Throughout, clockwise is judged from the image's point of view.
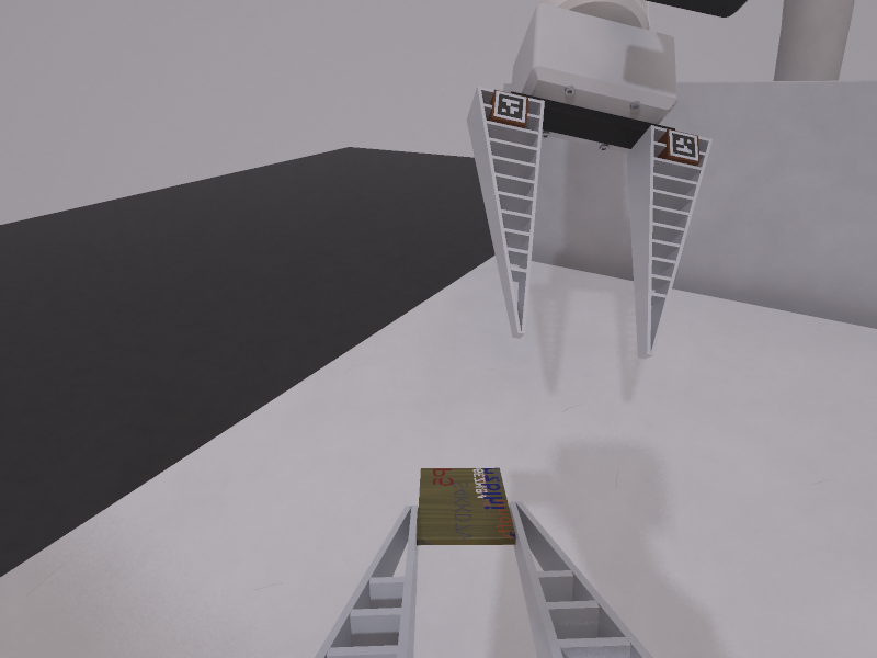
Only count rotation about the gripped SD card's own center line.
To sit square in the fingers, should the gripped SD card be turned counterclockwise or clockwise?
Counterclockwise
